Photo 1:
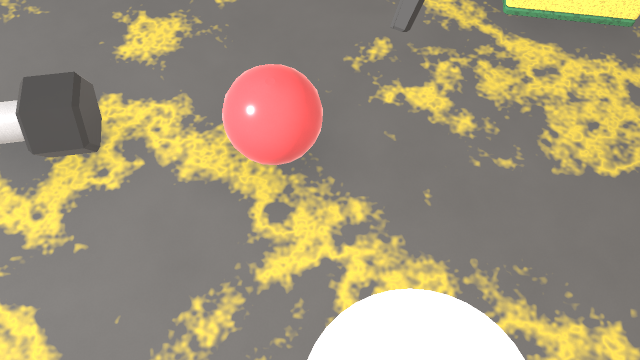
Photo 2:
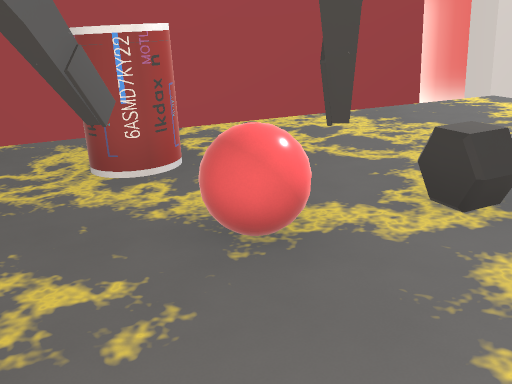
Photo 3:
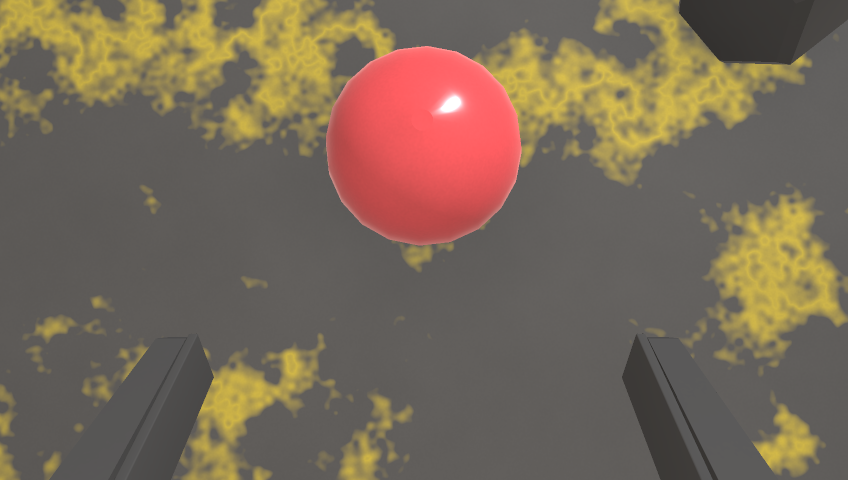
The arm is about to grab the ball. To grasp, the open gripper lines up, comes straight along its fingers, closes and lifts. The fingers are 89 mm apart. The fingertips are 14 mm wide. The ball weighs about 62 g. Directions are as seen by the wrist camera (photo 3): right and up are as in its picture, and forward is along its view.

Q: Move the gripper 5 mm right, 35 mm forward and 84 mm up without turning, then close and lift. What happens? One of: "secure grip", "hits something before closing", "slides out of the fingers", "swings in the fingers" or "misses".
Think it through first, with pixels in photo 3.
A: Open fingertips: [276, 28] and [595, 26]
Their height above the table: 44 mm
Way in: clear.
The fingers overlap it by 21 mm from their tips.
They meet a corner or a slope.
That's too steep for friction to hold.
Answer: slides out of the fingers
